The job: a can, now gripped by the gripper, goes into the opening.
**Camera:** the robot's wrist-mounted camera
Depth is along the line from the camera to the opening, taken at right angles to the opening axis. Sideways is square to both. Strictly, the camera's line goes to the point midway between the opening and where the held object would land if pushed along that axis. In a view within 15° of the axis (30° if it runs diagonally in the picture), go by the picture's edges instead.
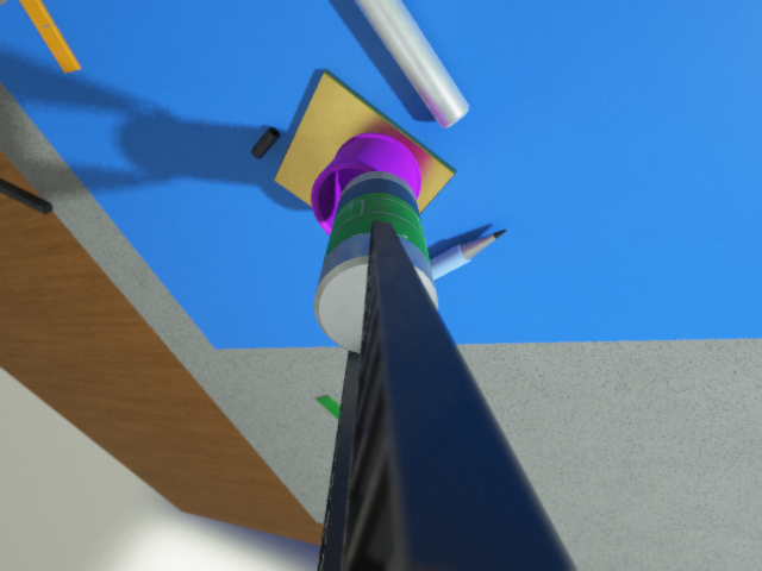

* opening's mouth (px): (355, 210)
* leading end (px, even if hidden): (377, 209)
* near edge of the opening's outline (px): (374, 178)
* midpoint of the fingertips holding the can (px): (369, 281)
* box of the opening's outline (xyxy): [316, 169, 396, 245]
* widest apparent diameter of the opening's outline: 85 px
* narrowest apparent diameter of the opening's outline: 69 px
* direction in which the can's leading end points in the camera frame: [0.00, -0.54, 0.84]
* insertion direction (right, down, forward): [0.27, -0.63, 0.73]
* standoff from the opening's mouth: 17 mm
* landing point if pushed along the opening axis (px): (385, 195)
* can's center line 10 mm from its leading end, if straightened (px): (372, 218)

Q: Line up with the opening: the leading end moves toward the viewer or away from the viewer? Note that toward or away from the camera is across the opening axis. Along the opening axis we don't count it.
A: away

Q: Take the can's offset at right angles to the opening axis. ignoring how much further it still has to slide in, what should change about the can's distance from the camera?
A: make it farther

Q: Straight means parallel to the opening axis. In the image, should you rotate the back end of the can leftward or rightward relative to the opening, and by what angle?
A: Leftward, 10°

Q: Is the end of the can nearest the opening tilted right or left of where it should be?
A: left

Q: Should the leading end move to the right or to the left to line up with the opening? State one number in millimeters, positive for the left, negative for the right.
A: 11

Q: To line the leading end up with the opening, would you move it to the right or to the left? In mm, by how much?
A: left, 11 mm

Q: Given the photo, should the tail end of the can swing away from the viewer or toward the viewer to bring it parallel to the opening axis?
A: away

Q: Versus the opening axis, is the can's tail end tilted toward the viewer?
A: yes
